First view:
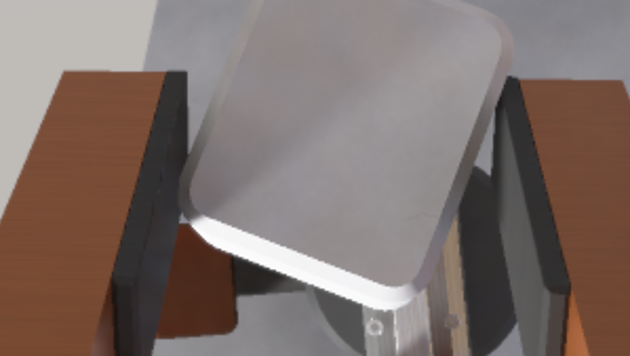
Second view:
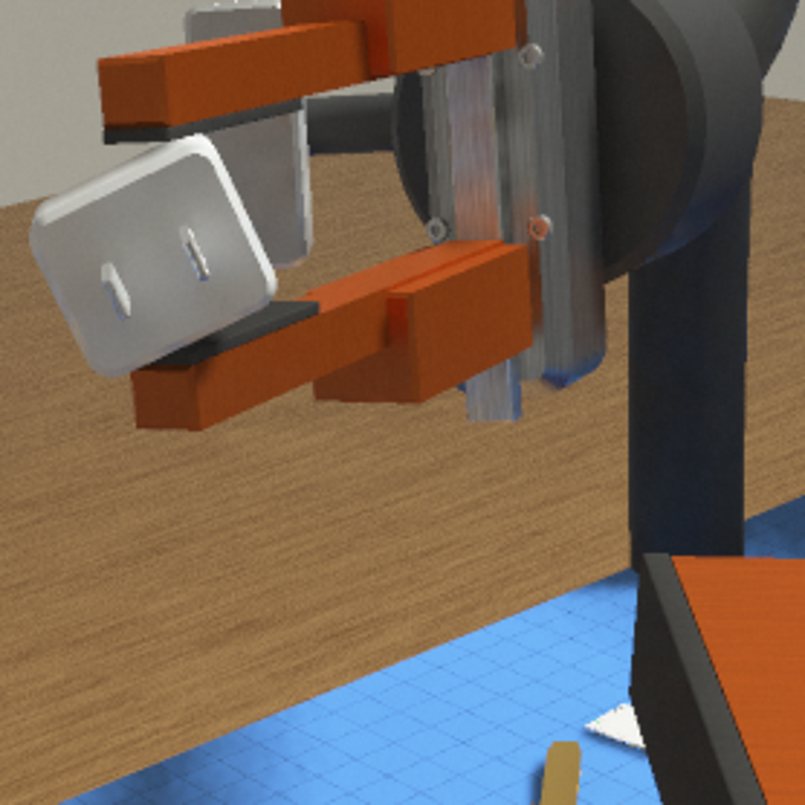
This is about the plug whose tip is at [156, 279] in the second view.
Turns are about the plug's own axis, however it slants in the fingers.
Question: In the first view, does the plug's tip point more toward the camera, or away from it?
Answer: away
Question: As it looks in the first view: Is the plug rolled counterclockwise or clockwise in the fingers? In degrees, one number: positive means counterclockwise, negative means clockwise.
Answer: -20
